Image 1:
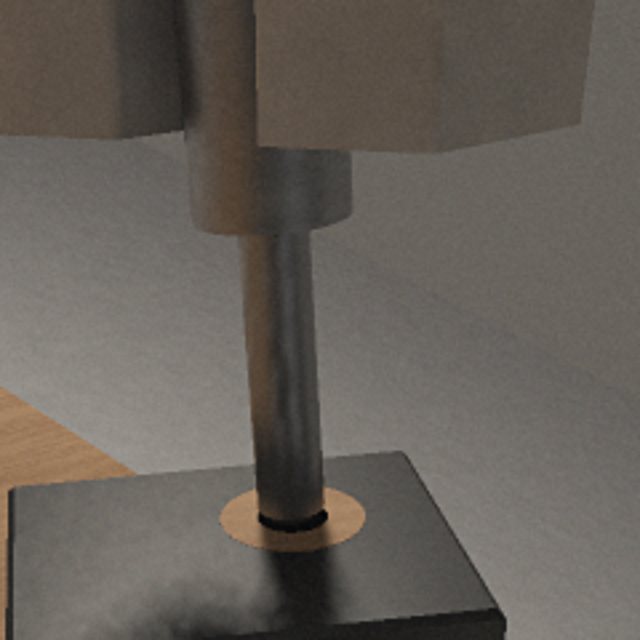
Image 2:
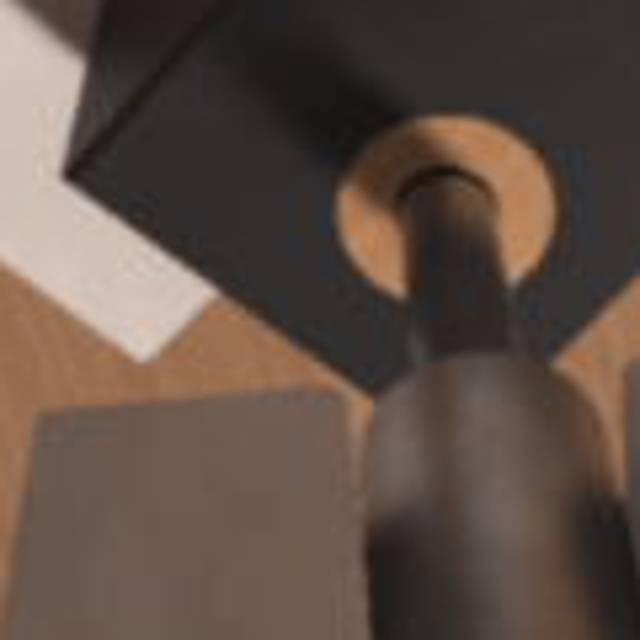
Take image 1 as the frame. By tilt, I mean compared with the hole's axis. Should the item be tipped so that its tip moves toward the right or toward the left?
Its tip should move toward the left.
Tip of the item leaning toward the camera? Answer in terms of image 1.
Yes
